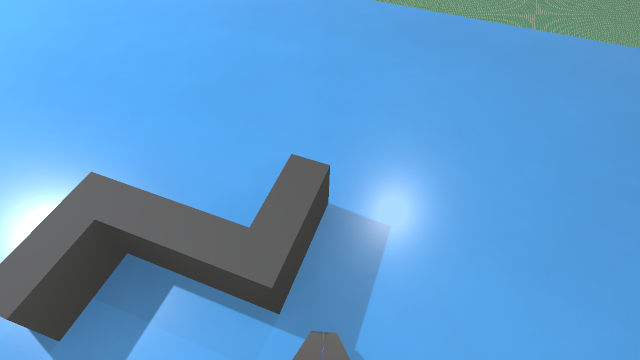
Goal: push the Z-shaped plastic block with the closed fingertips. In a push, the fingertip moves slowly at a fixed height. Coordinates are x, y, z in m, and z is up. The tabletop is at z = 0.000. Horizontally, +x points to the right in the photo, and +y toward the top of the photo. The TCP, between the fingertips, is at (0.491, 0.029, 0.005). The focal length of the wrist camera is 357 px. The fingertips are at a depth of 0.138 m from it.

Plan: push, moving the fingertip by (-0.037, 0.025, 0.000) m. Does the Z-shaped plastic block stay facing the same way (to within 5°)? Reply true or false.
true

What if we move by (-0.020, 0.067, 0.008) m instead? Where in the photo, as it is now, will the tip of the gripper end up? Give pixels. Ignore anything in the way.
(280, 187)

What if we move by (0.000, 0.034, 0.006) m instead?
(323, 252)
